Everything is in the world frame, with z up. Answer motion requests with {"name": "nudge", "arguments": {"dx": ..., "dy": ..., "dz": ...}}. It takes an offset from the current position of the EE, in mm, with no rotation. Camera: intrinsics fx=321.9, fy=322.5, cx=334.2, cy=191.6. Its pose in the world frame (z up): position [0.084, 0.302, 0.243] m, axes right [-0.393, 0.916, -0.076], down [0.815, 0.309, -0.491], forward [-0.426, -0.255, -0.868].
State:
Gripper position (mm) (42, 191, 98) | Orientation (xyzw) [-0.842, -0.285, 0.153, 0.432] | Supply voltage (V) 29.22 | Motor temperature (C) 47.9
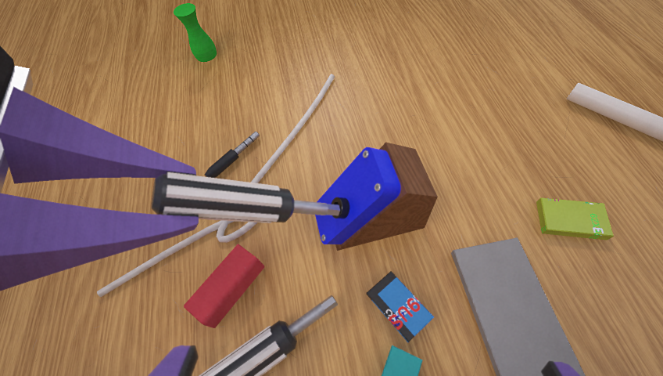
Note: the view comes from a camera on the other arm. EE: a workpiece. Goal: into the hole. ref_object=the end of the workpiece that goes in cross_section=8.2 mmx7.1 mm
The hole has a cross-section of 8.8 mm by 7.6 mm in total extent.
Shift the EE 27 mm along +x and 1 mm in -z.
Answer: {"name": "nudge", "arguments": {"dx": 27, "dy": 0, "dz": -1}}
